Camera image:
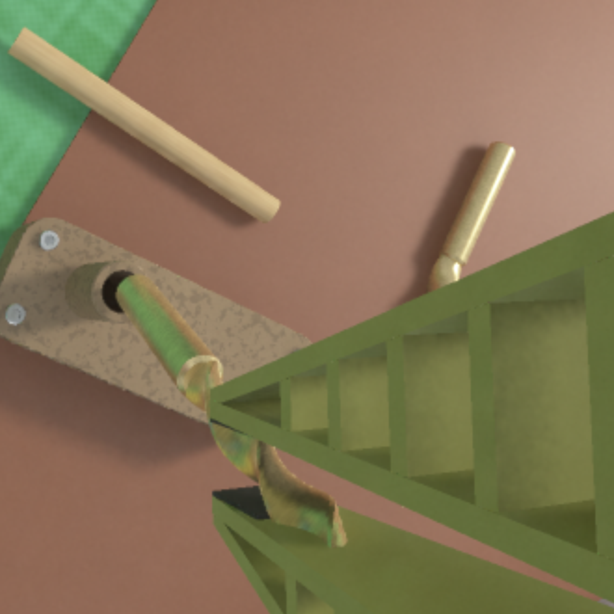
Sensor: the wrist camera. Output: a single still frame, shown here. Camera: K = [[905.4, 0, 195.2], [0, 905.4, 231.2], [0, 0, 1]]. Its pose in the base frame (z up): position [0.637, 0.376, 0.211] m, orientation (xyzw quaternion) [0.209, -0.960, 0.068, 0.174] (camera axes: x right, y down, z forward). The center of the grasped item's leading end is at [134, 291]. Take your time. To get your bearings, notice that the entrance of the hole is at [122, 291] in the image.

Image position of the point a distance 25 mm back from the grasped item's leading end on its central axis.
[176, 345]
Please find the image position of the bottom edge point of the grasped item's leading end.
[132, 306]
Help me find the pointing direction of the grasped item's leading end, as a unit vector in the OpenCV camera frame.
[-0.34, -0.30, 0.89]
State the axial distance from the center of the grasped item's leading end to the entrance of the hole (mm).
4.3
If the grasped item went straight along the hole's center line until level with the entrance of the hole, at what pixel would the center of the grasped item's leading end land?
[128, 291]
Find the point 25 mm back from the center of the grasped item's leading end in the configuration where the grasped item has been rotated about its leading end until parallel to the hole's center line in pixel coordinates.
[179, 292]
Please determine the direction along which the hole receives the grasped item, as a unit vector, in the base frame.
[0.00, 0.00, -1.00]
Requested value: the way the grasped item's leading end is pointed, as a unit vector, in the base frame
[0.14, -0.33, -0.93]
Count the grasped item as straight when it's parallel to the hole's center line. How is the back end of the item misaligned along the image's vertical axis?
Tilted down
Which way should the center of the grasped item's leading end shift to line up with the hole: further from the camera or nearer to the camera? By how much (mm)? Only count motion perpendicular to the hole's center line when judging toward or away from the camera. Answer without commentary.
1.2 mm nearer
